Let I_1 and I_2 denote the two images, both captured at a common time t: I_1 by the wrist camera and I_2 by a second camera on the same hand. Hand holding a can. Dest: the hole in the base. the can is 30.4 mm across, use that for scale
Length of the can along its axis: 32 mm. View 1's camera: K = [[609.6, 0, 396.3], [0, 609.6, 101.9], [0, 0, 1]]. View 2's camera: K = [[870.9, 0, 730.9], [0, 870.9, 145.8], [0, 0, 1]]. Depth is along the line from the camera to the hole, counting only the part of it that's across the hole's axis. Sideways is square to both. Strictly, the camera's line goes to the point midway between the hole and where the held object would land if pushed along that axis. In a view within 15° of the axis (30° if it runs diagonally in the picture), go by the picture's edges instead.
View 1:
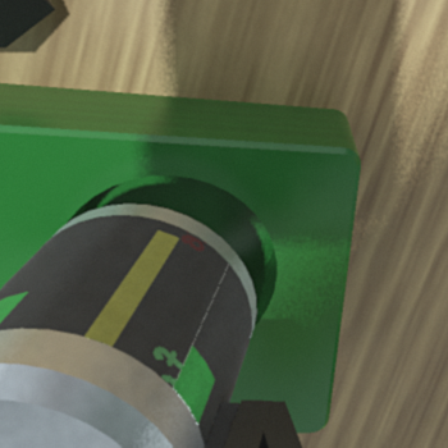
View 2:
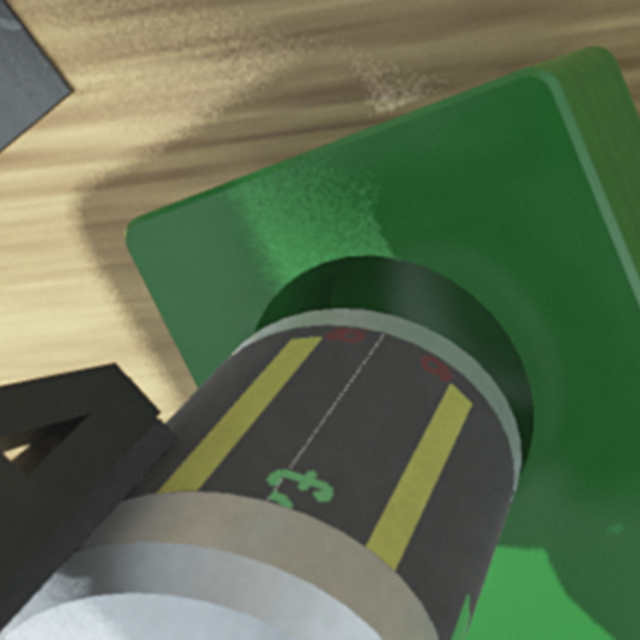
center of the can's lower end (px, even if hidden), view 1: (152, 291)
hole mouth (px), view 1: (168, 274)
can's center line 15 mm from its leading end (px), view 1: (104, 370)
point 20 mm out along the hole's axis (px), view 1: (137, 367)
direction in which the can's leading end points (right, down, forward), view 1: [0.01, -0.34, 0.94]
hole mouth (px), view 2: (388, 399)
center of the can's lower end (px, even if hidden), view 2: (374, 431)
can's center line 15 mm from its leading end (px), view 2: (304, 546)
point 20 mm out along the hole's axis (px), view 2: (260, 520)
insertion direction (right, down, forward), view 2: [0.14, -0.21, 0.97]
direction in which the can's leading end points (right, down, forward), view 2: [0.01, -0.34, 0.94]
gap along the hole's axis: 4.0 mm
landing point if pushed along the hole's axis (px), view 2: (395, 410)
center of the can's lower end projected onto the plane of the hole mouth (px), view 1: (158, 275)
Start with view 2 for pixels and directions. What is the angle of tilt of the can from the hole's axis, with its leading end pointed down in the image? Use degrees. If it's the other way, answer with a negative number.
-11
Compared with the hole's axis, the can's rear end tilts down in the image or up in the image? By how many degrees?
11 deg down
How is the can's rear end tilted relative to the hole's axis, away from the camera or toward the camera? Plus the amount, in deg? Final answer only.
0 deg
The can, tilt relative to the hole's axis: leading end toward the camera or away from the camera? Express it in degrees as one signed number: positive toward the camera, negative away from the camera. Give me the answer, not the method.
0
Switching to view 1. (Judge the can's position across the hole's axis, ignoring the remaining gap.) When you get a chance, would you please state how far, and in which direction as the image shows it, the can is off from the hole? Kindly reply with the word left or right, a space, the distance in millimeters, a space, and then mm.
left 1.3 mm
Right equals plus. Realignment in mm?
1.3 mm
